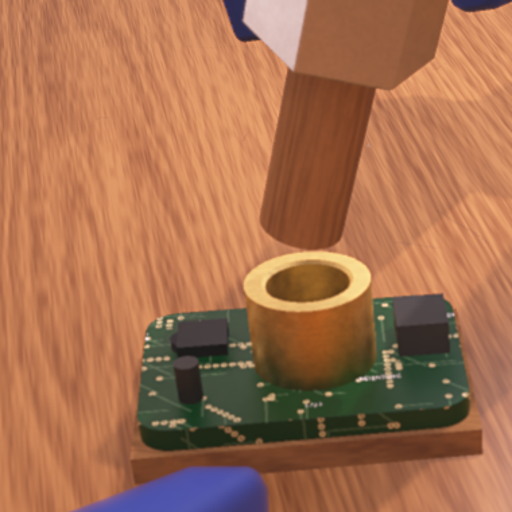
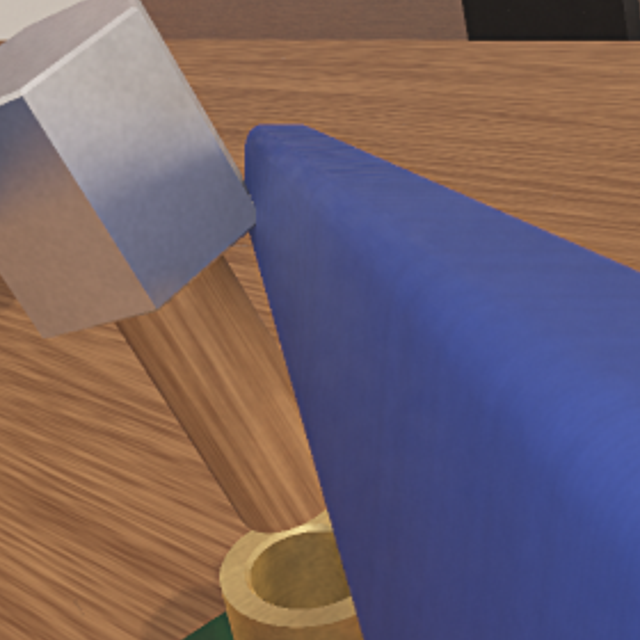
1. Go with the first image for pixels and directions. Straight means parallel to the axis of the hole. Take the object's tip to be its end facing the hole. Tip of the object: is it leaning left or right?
Left.

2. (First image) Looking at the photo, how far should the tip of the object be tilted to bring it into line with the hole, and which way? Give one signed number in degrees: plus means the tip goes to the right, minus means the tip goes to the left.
15°

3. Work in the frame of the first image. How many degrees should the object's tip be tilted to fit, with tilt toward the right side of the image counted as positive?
15°

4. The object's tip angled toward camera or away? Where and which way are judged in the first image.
away

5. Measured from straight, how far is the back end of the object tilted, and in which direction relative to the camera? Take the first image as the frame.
8°, toward the camera
